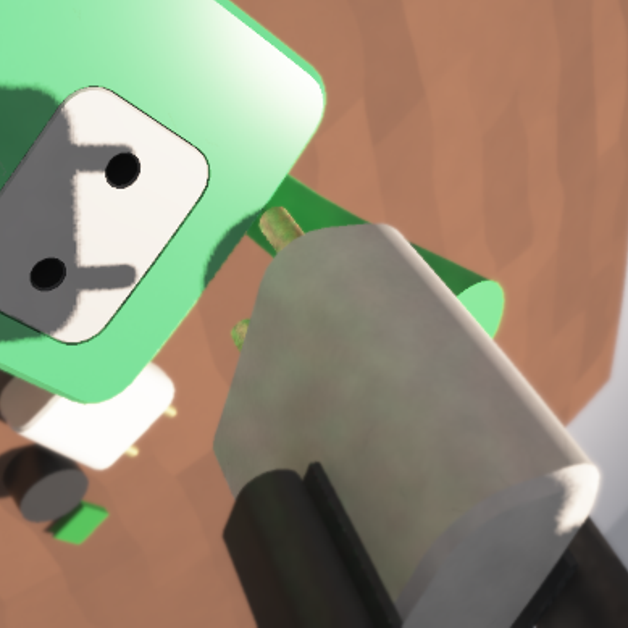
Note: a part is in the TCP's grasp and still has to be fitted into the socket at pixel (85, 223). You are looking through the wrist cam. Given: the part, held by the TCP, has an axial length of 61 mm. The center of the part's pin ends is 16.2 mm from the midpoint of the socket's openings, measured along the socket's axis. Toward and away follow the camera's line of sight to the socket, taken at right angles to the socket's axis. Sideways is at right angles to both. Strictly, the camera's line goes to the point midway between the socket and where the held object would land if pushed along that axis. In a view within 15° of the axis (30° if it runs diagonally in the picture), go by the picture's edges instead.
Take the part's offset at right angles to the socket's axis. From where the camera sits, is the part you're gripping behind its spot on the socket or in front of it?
Behind
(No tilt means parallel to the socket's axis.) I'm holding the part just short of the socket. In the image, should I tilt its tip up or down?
Down
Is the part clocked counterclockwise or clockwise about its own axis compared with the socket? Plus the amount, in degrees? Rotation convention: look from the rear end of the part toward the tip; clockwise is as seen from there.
counterclockwise, 33°
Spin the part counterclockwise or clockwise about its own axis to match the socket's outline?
clockwise
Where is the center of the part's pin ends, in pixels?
(257, 275)
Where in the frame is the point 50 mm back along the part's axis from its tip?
(419, 542)
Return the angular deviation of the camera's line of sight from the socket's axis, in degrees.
32°
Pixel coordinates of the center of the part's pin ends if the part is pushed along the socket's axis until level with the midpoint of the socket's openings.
(207, 229)
